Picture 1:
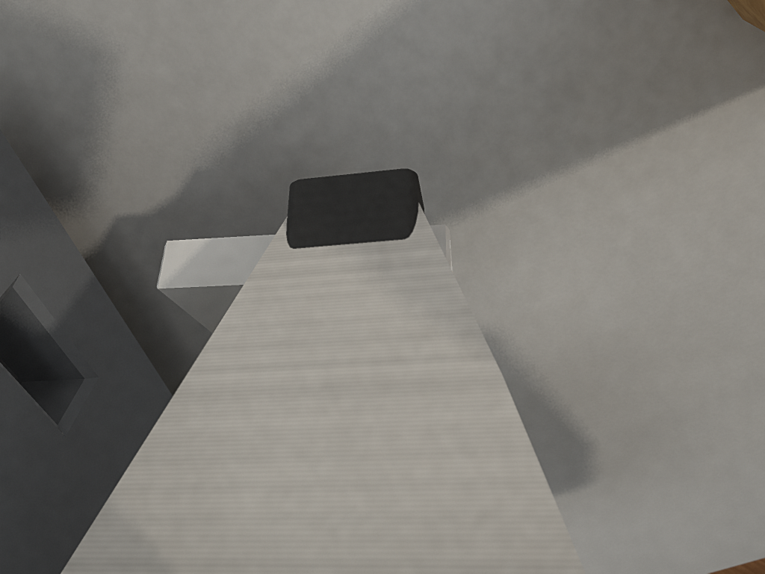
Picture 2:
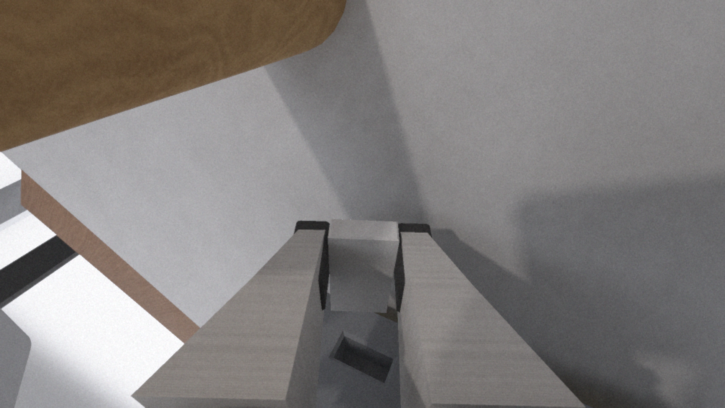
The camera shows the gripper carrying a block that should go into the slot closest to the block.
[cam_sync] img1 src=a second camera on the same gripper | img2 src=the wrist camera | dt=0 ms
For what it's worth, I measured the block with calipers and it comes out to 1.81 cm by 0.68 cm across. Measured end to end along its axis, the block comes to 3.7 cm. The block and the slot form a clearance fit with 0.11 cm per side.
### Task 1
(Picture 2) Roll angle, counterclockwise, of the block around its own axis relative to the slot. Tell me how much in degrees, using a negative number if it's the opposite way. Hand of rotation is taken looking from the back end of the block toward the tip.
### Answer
24
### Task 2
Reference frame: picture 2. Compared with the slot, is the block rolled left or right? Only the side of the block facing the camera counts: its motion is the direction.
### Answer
right
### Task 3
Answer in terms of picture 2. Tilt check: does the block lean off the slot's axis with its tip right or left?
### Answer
left
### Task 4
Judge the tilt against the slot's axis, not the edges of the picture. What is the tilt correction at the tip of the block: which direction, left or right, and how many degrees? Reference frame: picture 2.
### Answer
Right, 2°
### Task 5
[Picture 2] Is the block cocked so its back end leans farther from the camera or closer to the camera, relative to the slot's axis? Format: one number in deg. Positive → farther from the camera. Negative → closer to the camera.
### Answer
-1
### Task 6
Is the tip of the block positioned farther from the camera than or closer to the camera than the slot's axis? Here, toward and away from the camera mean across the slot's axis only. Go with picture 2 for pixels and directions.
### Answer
farther
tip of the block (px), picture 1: x=190, y=293
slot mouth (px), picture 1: x=43, y=358
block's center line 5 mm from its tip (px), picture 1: x=224, y=291
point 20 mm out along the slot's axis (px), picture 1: x=170, y=351
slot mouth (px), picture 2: x=363, y=356
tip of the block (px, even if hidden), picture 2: x=358, y=303
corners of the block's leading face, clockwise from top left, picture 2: x=334, y=294, x=384, y=296, x=384, y=312, x=332, y=310
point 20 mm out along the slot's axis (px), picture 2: x=364, y=329
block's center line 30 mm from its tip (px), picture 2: x=362, y=245
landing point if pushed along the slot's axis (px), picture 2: x=358, y=335
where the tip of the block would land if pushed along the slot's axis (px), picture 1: x=46, y=303
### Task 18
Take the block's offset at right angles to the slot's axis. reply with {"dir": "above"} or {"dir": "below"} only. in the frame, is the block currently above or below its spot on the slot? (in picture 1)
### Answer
{"dir": "above"}
